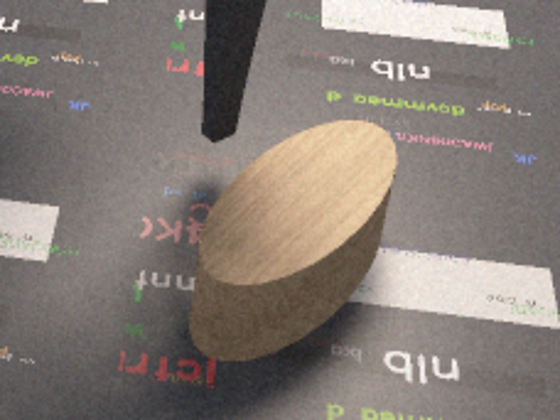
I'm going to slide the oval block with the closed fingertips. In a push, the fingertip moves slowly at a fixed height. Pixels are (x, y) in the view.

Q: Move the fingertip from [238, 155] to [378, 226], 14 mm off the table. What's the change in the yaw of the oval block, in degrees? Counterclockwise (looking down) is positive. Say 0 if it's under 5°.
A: -41
